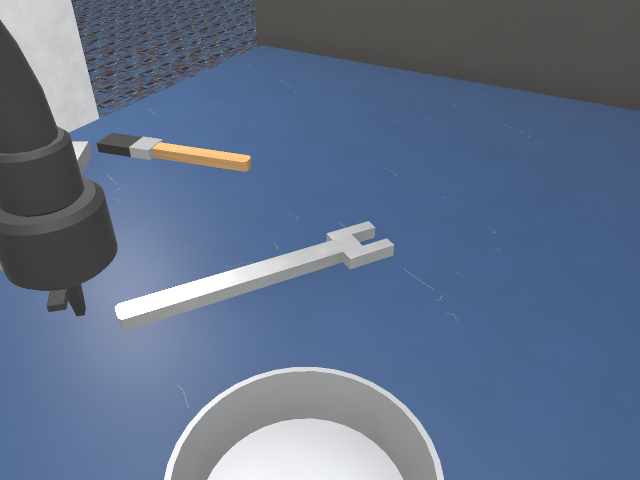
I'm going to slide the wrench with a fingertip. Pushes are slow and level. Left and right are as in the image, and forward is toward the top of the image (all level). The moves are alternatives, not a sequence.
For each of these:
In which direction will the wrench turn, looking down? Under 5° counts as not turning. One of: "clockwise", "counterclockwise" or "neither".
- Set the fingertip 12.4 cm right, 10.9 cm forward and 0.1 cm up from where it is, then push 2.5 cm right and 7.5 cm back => counterclockwise
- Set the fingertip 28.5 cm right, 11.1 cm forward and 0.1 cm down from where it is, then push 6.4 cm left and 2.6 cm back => neither
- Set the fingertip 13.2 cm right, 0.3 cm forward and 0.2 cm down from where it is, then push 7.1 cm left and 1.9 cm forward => clockwise
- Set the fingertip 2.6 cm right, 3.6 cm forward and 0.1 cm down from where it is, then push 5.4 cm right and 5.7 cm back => counterclockwise
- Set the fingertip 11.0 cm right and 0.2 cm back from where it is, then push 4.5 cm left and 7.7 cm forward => clockwise
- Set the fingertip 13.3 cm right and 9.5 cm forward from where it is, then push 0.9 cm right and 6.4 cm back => counterclockwise
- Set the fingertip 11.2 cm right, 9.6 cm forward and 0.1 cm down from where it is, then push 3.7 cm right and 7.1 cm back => counterclockwise
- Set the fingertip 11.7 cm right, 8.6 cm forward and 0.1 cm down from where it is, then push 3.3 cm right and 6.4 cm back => counterclockwise
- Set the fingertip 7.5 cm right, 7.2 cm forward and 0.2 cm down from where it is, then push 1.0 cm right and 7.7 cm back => counterclockwise
